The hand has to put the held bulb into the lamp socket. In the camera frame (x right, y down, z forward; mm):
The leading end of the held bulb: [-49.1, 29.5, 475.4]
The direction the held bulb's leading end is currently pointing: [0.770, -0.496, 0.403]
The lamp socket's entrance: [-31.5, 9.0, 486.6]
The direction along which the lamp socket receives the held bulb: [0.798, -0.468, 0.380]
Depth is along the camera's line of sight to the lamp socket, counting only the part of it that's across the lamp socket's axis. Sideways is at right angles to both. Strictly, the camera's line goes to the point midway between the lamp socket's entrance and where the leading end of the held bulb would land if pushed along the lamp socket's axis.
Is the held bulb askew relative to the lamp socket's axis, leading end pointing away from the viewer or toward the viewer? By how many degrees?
1 degree away

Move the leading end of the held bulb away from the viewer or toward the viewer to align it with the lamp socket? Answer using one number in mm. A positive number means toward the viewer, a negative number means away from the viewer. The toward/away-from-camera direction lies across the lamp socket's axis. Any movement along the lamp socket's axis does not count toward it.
-1

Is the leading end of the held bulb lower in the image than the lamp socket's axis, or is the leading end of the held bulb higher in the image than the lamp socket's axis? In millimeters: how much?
9 mm lower

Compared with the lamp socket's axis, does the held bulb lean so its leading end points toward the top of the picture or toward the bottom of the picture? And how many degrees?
2 degrees up
